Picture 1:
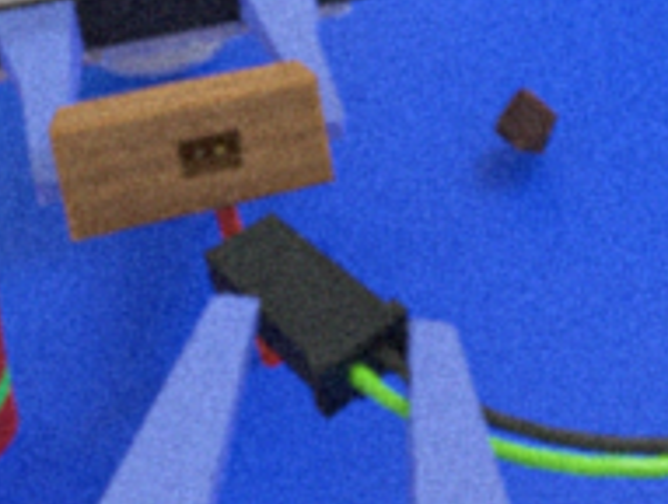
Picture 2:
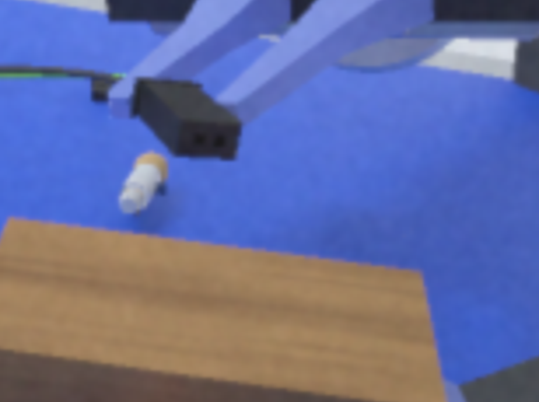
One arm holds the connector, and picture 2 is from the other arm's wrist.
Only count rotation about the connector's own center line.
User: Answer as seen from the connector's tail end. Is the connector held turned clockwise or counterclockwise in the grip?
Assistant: Counterclockwise
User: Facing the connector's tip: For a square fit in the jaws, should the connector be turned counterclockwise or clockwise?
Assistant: Counterclockwise
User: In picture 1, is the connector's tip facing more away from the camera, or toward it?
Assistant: Away
